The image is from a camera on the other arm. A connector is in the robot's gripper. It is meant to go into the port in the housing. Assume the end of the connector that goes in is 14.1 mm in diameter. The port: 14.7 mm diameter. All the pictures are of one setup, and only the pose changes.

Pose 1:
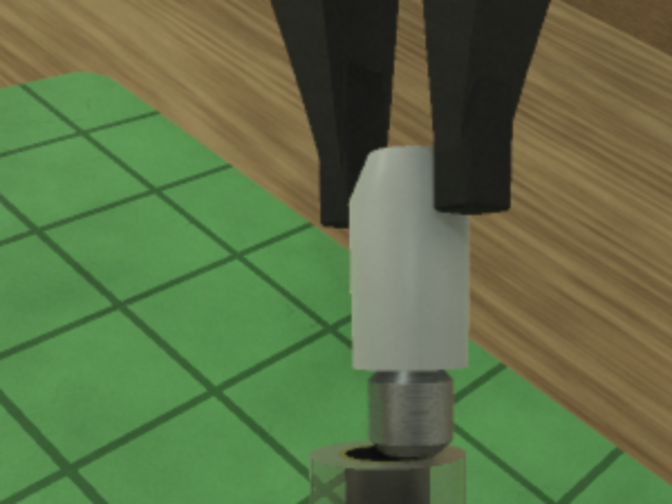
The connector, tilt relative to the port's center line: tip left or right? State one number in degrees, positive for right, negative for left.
0
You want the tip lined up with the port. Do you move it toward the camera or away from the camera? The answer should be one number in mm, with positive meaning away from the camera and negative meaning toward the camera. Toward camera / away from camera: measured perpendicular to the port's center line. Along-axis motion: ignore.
4.1

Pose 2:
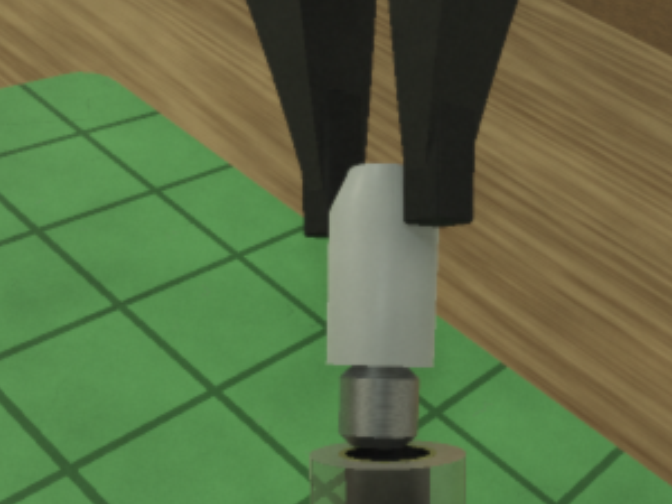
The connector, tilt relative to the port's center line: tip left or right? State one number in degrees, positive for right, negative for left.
-2
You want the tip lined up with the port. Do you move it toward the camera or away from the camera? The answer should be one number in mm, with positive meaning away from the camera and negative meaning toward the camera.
-4.4

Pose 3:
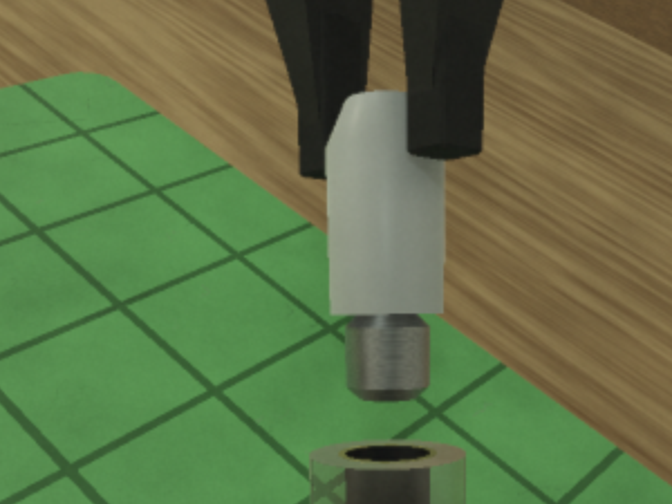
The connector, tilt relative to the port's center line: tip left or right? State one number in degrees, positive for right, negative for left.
0
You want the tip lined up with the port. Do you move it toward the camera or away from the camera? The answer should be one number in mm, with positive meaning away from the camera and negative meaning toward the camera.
0.2

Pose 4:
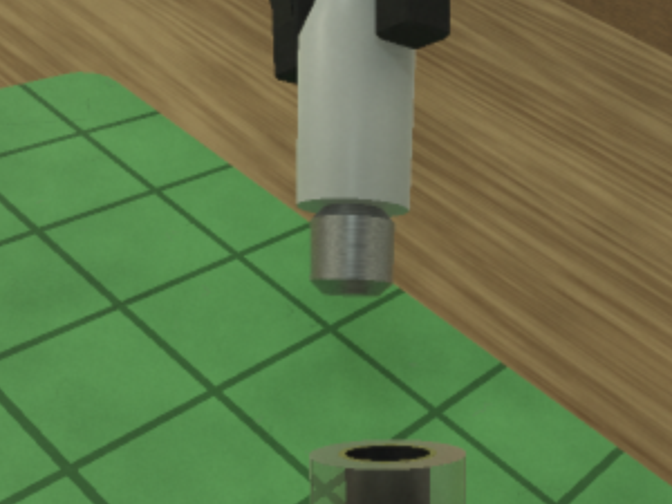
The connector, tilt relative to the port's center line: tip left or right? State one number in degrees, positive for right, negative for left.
-3
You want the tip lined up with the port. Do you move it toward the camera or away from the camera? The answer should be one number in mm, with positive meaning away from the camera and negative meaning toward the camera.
-4.2

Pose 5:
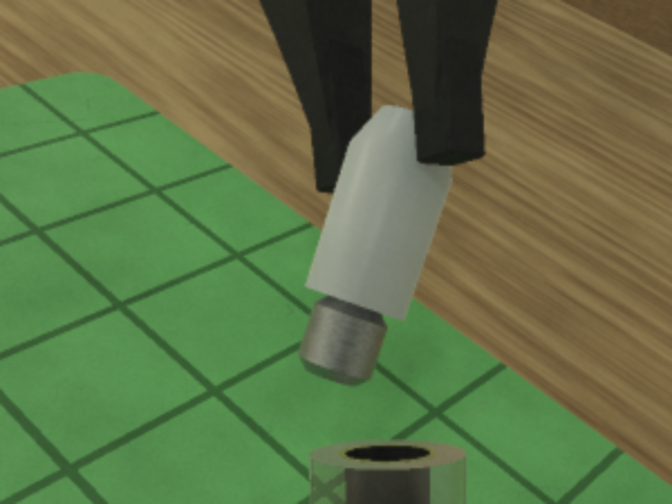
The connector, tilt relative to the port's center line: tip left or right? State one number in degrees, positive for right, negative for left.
-20
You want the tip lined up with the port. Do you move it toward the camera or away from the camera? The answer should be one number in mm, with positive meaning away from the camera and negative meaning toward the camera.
-11.9

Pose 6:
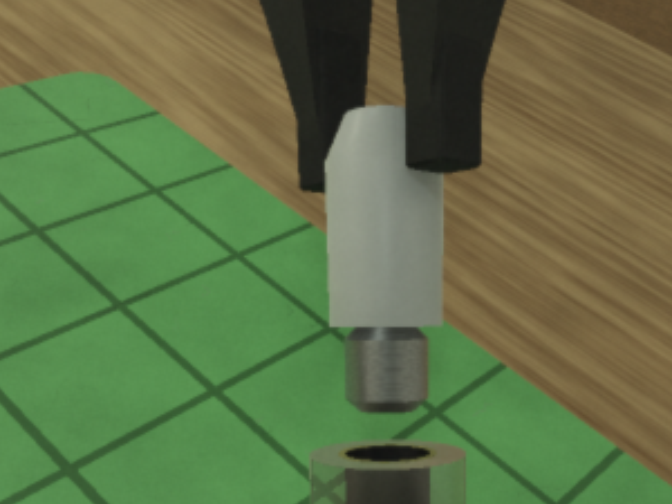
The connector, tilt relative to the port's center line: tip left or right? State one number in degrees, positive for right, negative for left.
0
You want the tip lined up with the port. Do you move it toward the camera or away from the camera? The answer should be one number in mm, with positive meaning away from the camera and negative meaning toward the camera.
0.0
